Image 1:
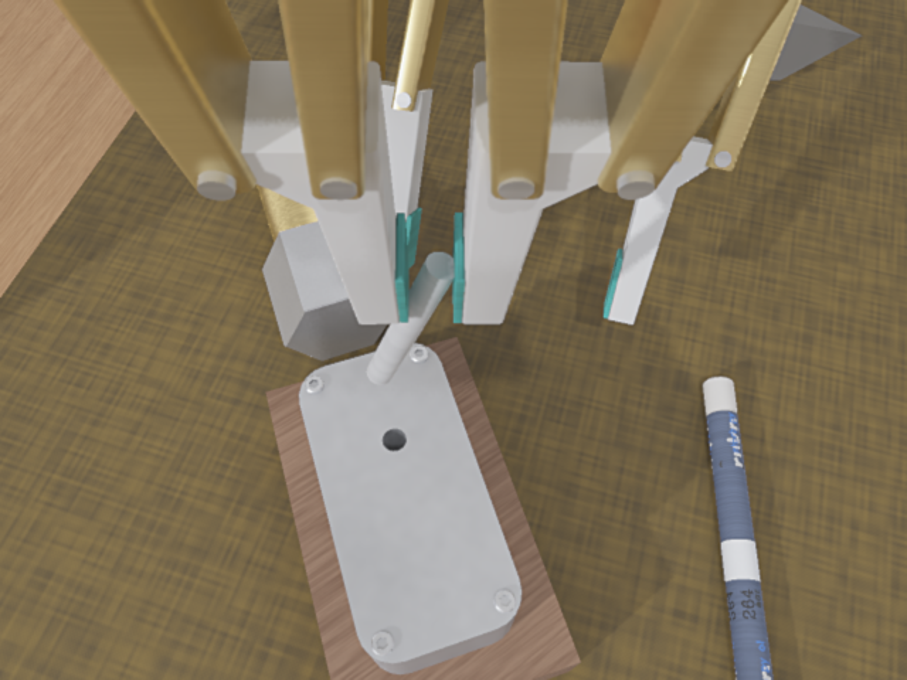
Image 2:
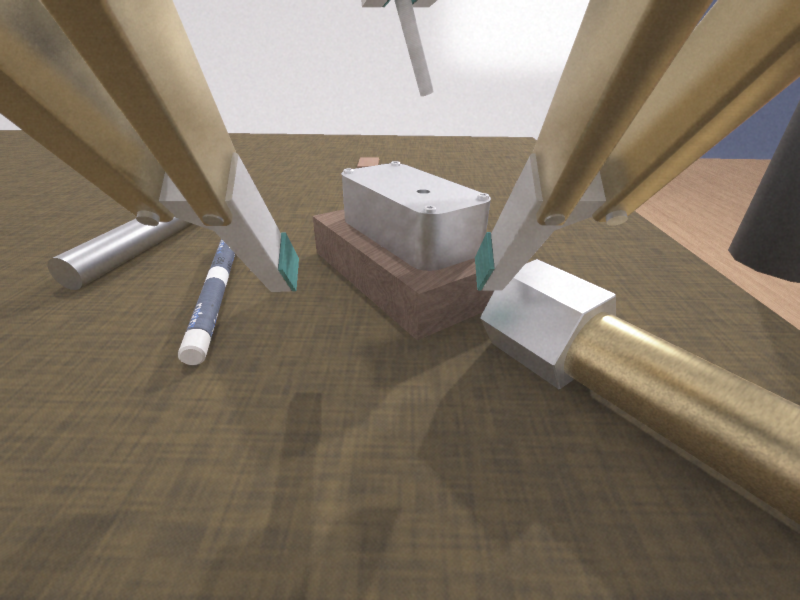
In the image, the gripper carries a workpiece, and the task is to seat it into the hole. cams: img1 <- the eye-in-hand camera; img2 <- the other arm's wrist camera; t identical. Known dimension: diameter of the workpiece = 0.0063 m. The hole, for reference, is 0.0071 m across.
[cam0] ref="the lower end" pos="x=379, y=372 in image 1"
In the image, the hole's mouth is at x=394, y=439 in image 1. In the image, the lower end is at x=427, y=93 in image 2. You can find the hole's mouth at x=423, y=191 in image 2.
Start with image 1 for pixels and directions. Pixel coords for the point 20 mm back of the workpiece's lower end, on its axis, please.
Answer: x=403, y=331

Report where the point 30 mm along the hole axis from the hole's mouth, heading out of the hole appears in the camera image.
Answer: x=385, y=395

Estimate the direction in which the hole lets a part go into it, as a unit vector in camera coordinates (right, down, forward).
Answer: [0.01, 0.49, 0.87]

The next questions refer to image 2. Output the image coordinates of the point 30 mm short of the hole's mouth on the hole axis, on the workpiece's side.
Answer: x=426, y=127

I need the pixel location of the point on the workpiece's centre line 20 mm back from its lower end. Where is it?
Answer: x=413, y=42

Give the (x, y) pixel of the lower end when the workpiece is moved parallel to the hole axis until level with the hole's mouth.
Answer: x=423, y=191

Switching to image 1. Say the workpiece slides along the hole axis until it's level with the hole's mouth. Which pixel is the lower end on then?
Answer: x=394, y=441

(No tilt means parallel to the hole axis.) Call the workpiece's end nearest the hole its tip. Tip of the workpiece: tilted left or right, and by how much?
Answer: Left by 20°

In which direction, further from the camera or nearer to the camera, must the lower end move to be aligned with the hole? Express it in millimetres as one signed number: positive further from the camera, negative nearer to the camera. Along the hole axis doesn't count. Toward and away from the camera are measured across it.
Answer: 0.6

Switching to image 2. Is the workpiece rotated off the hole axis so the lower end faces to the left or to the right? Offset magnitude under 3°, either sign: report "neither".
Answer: Right

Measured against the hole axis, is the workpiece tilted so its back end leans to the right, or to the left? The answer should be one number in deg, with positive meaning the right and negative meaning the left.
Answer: -19
